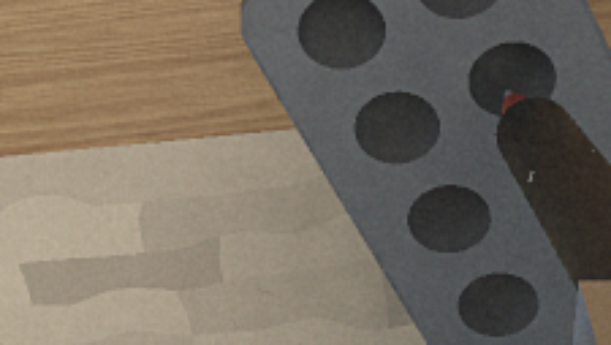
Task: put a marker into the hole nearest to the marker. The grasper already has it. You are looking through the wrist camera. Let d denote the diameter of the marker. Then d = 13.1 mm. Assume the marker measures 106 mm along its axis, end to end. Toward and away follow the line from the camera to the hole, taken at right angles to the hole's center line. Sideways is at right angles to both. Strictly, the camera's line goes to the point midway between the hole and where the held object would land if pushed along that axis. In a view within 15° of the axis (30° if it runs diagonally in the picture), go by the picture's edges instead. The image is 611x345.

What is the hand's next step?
Swing the marker's rear end 5.5° to the left and 15.4° further from the camera, pivoting on its leading end. Shift the marker 2 mm to the right. Then guide it straight in.

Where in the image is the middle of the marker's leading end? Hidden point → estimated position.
x=507, y=93

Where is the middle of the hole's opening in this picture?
x=512, y=80

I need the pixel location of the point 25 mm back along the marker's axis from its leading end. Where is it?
x=537, y=137

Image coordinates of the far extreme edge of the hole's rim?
x=524, y=115

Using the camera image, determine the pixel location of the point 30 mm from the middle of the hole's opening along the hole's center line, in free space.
x=546, y=178

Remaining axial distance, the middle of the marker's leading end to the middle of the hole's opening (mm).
3 mm

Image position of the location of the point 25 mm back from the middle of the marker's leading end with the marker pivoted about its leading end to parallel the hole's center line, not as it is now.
x=535, y=176

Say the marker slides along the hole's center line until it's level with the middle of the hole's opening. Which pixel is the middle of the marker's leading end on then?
x=504, y=85
